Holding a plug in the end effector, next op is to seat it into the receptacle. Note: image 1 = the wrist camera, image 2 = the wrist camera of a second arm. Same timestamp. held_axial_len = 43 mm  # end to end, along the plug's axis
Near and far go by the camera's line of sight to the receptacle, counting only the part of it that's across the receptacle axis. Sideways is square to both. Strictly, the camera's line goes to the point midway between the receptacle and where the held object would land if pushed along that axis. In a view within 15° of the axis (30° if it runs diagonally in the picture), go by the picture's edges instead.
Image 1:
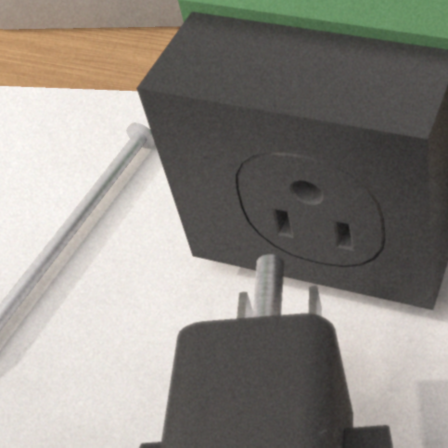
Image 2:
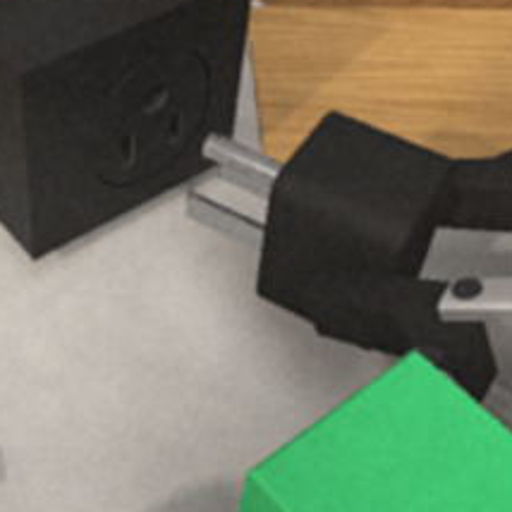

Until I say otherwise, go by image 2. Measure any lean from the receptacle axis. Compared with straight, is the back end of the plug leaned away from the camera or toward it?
Away from the camera

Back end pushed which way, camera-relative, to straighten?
Toward the camera.

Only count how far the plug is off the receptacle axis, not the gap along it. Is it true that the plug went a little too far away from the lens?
No

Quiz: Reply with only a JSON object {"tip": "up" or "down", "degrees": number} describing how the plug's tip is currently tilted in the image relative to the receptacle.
{"tip": "down", "degrees": 16}

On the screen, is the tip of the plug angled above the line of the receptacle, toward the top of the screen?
No

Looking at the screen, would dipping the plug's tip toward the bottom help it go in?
No

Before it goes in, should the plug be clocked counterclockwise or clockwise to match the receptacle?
clockwise

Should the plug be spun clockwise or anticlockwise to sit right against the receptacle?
clockwise
